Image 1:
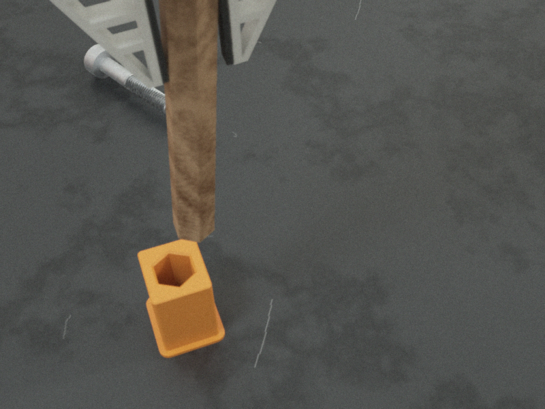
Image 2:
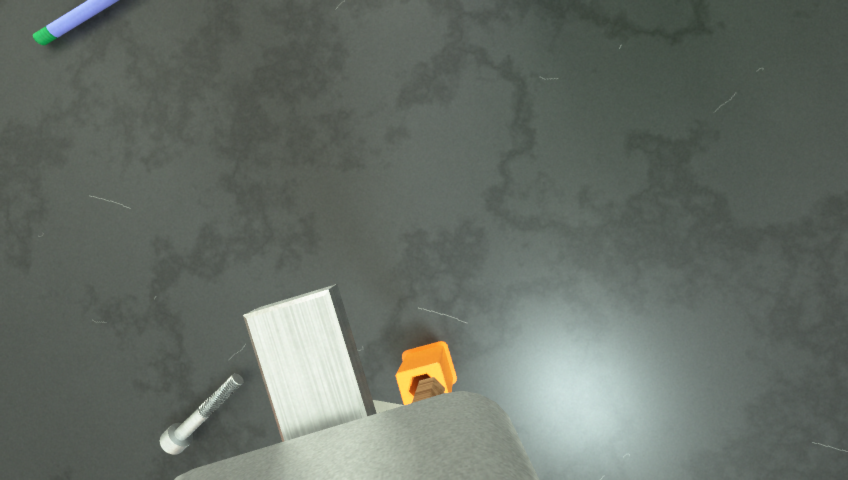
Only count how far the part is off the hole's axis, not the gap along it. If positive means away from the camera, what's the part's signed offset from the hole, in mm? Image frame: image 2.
-11.0 mm
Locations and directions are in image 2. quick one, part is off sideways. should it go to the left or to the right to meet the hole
to the left
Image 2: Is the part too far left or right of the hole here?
right
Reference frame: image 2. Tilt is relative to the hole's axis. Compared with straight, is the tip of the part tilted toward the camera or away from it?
The tip is tilted 5° away from the camera.
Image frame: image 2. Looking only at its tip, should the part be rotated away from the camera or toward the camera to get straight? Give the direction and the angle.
Toward the camera, 5°
